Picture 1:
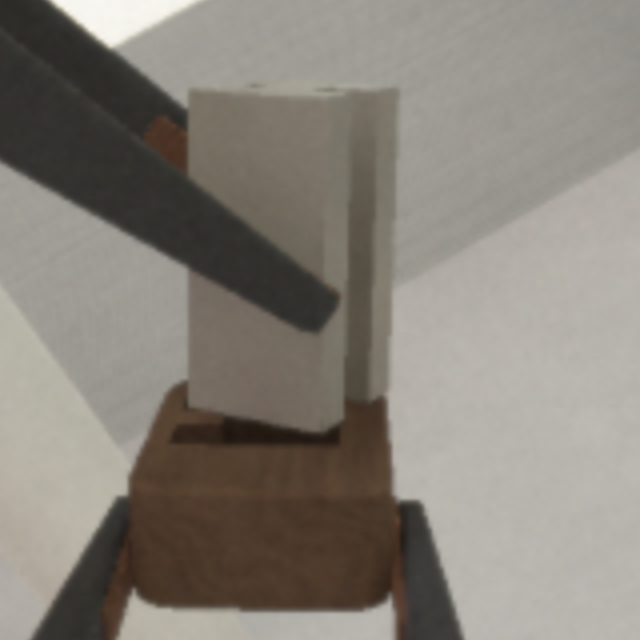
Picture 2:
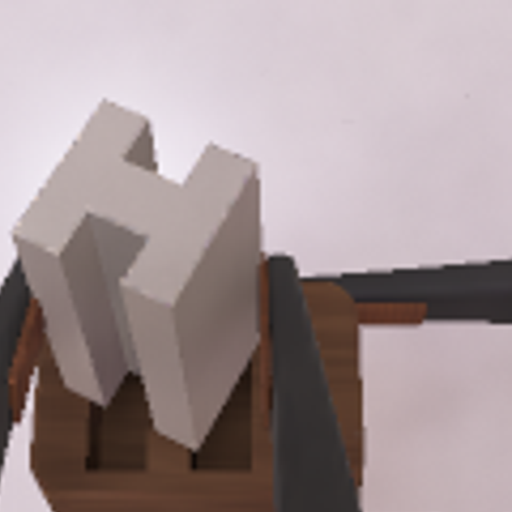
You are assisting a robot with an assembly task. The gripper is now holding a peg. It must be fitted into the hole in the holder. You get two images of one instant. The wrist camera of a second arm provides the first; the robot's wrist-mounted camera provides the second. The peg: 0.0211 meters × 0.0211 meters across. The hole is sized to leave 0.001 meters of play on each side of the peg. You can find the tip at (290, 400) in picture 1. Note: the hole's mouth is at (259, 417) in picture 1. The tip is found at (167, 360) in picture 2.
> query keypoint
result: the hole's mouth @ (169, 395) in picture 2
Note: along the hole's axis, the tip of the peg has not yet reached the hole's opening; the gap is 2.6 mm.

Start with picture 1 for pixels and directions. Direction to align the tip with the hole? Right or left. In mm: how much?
5 mm left
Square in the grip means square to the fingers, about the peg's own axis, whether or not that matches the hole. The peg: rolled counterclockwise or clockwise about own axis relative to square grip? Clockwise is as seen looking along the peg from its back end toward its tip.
Clockwise
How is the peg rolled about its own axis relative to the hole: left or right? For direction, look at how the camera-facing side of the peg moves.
Left
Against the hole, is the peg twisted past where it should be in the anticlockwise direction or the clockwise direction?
clockwise
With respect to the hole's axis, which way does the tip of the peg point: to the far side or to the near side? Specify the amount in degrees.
1° to the far side
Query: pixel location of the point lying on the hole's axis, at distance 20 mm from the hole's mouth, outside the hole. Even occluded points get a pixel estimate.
(258, 282)
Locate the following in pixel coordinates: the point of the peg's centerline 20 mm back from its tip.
(292, 264)
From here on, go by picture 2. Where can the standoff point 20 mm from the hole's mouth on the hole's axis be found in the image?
(155, 337)
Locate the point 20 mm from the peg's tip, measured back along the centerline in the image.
(154, 295)
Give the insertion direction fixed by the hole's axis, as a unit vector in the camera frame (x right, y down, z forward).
[0.04, 0.61, 0.79]
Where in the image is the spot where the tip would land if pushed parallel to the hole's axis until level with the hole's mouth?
(168, 367)
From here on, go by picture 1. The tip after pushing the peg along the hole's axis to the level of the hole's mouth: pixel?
(290, 417)
